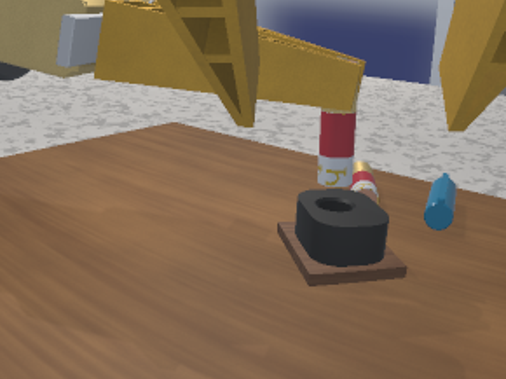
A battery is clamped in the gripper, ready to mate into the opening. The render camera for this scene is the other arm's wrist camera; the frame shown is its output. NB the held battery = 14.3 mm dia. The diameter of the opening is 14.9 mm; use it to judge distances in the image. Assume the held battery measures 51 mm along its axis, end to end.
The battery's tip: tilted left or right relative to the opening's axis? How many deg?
2° right

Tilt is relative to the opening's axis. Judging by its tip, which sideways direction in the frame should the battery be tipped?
Left

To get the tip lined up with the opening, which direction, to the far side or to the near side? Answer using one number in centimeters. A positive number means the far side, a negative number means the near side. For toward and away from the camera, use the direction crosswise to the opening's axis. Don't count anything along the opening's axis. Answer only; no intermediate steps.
-0.01
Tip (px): (334, 182)
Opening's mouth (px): (335, 204)
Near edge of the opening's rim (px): (334, 210)
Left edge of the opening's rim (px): (317, 202)
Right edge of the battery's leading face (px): (352, 183)
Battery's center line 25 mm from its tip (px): (338, 123)
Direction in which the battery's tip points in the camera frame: [-0.04, 0.98, 0.21]
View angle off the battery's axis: 72°
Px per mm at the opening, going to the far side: 0.8
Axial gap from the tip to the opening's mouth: 0.94 cm
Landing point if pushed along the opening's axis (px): (332, 203)
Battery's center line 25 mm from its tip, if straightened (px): (340, 123)
